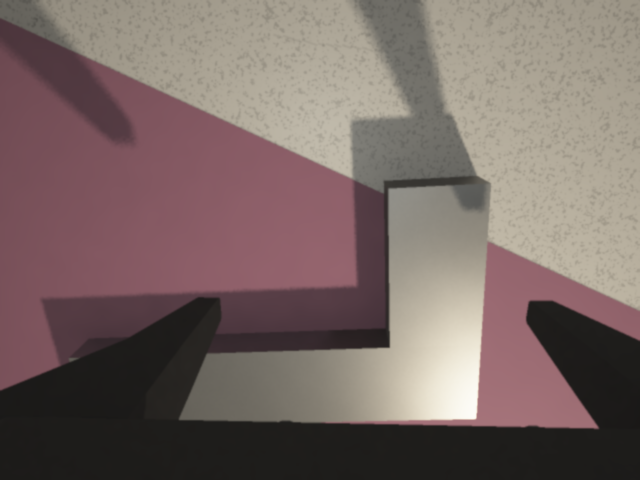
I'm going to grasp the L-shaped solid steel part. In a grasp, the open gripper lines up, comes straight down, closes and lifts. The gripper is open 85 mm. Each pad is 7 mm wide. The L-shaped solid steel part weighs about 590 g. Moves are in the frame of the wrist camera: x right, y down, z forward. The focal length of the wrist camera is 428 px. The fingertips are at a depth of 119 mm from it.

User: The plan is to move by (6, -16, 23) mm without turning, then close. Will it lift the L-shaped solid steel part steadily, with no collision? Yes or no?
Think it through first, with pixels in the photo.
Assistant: Open fingertips: (253, 248) and (511, 249)
Their height above the table: 4 mm
Way in: clear.
The fingers overlap it by 9 mm from their tips.
Width at the pads: 30 mm
Once gripped, the pads press on it about 5° from head-on.
Weight: about 590 g
Center of mass: (316, 348), 53 mm horizontally from the middle of where it's gripped
That's more twist than the pads can resist.
Answer: No

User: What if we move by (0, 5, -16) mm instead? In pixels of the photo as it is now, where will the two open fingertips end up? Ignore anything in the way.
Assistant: (206, 338) and (558, 343)

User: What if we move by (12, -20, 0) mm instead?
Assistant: (265, 236) and (572, 238)
